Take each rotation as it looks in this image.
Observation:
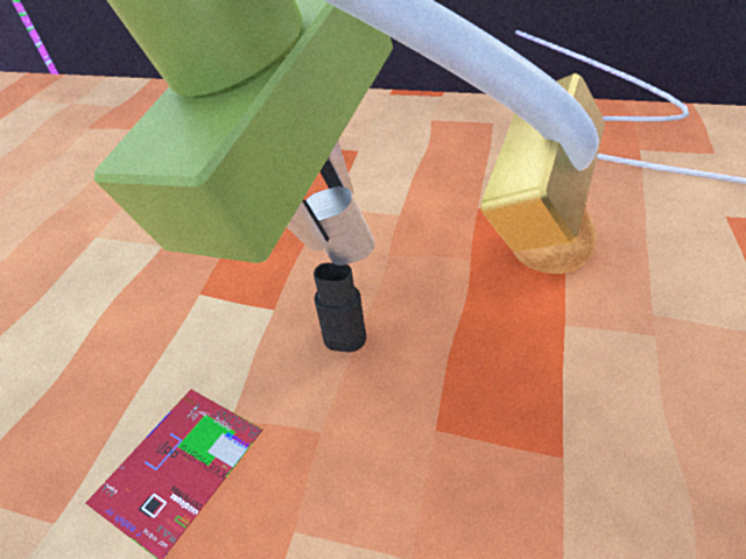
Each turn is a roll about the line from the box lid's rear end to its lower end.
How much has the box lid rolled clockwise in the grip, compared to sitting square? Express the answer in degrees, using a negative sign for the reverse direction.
-27
